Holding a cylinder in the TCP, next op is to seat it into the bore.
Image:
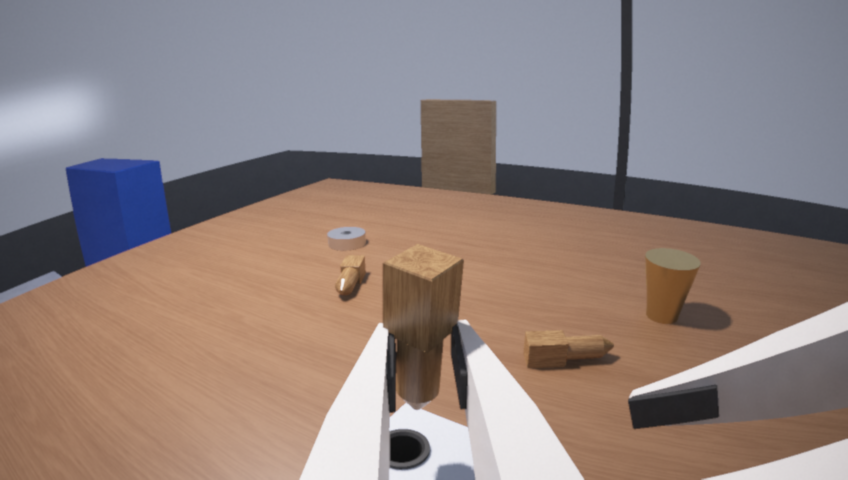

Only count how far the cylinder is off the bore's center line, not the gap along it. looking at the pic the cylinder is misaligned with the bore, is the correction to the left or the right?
to the left
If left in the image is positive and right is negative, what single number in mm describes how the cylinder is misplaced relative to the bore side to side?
-6.6 mm
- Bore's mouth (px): [402, 446]
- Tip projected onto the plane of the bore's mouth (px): [418, 445]
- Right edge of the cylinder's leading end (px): [421, 406]
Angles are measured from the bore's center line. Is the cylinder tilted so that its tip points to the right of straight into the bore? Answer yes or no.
no
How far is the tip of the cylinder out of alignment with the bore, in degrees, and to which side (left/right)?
3 degrees, left
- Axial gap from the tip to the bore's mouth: 21.4 mm
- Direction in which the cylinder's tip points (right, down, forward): [-0.04, 0.92, 0.39]
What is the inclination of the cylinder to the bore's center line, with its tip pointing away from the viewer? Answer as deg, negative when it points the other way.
+4
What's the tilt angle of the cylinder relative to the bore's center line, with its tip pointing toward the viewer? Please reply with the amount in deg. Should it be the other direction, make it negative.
-4
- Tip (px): [416, 406]
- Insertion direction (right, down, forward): [0.02, 0.95, 0.33]
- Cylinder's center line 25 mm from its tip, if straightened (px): [414, 353]
